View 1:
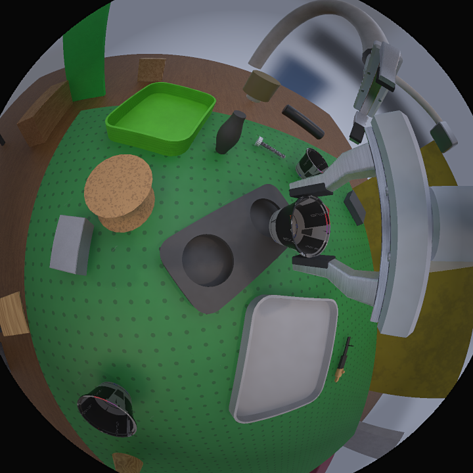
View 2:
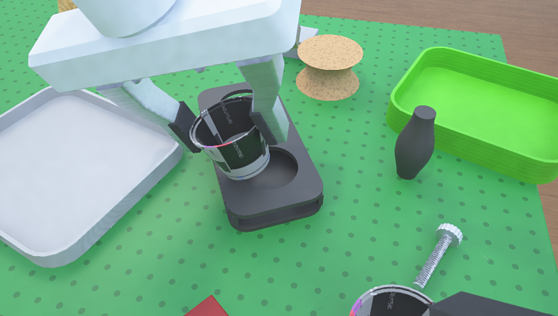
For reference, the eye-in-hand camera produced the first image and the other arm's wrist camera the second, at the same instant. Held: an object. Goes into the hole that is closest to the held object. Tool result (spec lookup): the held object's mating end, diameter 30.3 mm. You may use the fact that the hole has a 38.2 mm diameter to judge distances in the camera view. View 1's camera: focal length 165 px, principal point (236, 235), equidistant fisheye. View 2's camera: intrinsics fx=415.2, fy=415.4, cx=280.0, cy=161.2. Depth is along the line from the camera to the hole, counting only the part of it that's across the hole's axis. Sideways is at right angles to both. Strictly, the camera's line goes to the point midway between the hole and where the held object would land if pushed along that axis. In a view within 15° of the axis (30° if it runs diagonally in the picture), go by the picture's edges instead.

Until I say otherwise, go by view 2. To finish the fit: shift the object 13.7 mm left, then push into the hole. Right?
Not yet. That move goes the wrong way. Swing the object's back end 16 degrees right and 5 degrees closer to the camera, pivoting on its leading end. Shift the object 13.7 mm right. Then guide it straight in.

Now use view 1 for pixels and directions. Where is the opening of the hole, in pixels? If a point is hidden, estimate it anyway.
(268, 217)

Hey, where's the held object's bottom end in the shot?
(283, 226)

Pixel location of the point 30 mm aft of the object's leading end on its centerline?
(309, 226)

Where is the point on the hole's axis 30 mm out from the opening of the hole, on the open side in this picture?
(289, 203)

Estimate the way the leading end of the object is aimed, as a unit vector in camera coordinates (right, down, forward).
[-0.42, -0.02, 0.91]

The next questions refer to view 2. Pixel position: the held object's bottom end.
(246, 162)

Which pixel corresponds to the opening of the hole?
(268, 166)

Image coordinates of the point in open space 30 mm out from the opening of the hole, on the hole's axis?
(267, 132)

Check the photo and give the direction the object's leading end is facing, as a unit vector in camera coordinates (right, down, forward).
[0.30, 0.70, 0.65]

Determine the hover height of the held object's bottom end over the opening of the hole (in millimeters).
8.6 mm

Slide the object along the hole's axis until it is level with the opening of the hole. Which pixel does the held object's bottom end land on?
(247, 171)

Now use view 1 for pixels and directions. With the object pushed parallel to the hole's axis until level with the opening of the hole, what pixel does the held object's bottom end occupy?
(277, 229)
